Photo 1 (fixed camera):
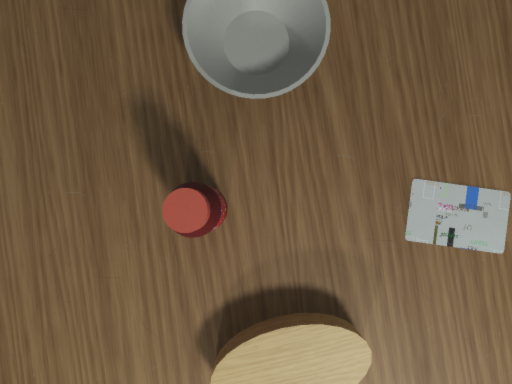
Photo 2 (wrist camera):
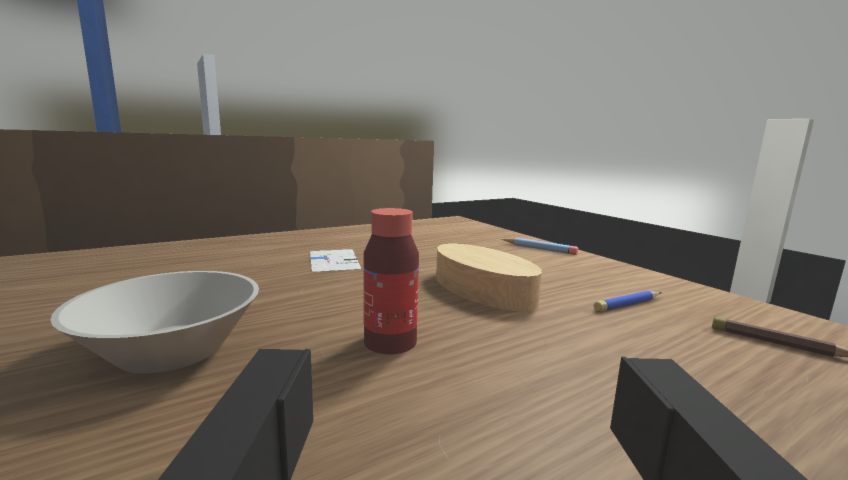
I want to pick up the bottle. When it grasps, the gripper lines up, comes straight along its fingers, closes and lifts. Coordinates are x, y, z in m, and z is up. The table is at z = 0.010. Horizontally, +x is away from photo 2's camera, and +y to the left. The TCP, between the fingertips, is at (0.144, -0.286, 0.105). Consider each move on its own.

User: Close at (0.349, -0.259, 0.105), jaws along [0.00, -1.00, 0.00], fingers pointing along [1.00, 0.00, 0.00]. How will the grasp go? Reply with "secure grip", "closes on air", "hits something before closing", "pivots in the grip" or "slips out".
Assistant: secure grip

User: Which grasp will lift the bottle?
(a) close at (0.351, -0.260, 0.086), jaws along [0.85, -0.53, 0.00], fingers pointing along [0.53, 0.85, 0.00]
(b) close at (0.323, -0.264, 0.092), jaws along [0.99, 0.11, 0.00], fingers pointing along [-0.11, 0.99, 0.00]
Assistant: (a)

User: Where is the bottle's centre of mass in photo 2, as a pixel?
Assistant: (391, 285)

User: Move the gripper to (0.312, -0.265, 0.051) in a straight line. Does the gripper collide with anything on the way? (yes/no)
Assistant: no
